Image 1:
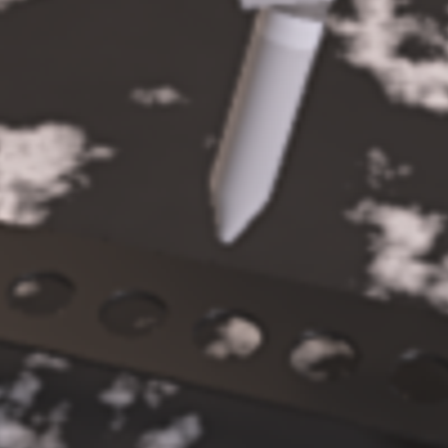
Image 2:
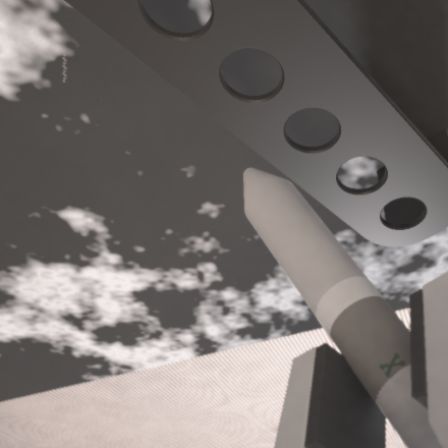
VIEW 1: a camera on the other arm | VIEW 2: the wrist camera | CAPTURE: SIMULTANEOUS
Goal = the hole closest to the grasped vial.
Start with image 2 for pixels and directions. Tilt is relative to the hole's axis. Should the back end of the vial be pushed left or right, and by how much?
Left, 23°

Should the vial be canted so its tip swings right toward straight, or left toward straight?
Right

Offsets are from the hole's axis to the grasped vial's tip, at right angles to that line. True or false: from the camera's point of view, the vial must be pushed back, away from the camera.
False

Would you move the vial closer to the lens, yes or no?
Yes

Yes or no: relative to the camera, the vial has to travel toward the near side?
Yes

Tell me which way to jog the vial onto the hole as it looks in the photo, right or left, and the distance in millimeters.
Right, 1 millimeter

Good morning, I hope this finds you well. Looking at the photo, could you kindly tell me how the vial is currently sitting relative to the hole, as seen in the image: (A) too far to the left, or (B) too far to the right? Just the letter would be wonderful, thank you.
A

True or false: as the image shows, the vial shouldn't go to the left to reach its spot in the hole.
True

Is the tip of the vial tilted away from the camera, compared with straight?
Yes

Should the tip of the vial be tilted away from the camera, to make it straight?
No
